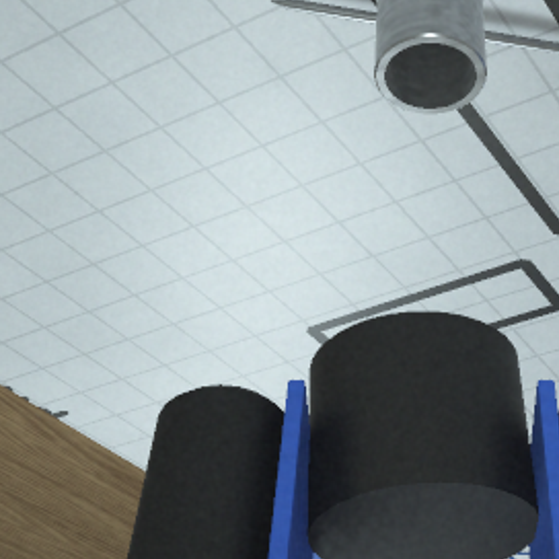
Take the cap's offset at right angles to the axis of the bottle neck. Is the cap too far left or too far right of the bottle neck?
left
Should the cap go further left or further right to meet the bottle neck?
right
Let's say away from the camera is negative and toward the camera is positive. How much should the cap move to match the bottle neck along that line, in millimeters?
+3 mm
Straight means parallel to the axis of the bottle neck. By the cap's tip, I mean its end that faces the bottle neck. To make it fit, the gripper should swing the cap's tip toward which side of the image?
Right
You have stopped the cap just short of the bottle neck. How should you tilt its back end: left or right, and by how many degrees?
Left, 3°
